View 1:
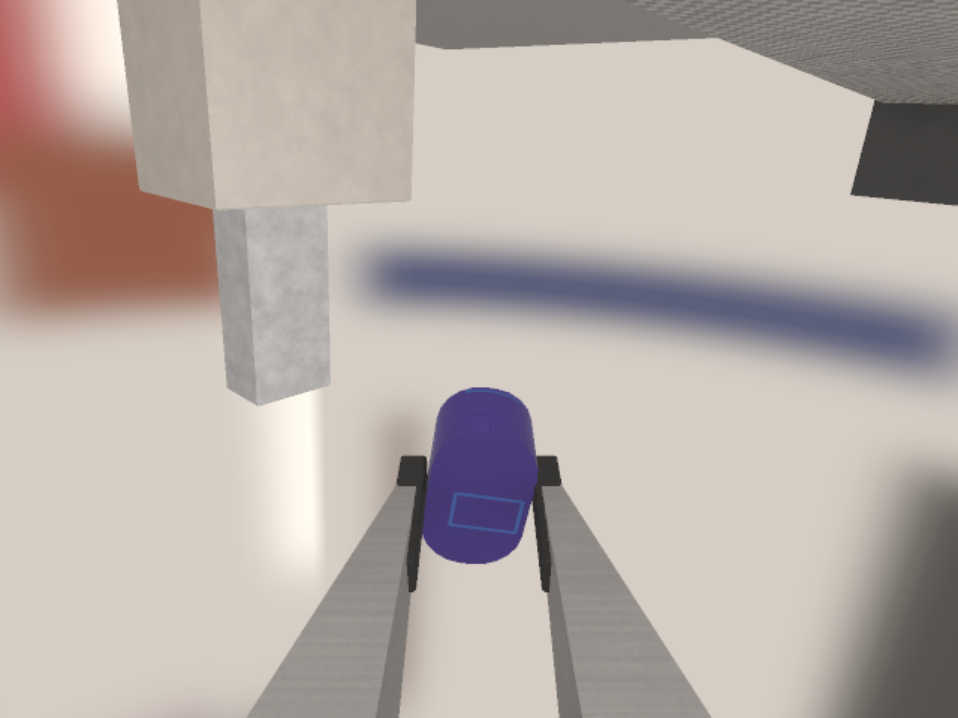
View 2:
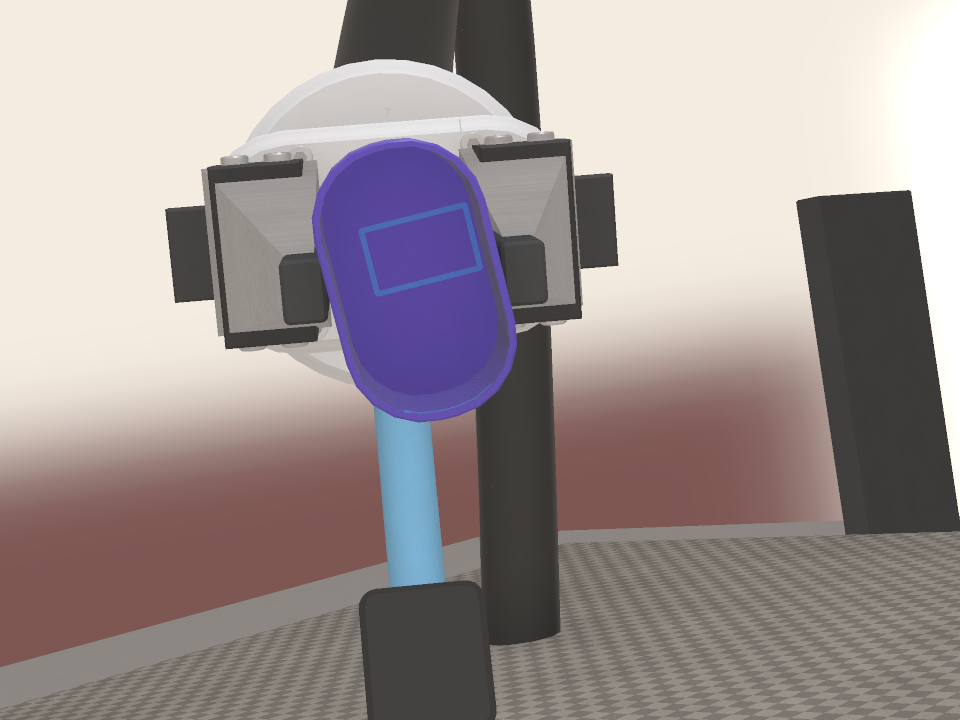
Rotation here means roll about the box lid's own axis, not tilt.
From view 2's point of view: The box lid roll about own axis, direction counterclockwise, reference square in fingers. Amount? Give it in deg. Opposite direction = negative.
10
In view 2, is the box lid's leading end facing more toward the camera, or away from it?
toward
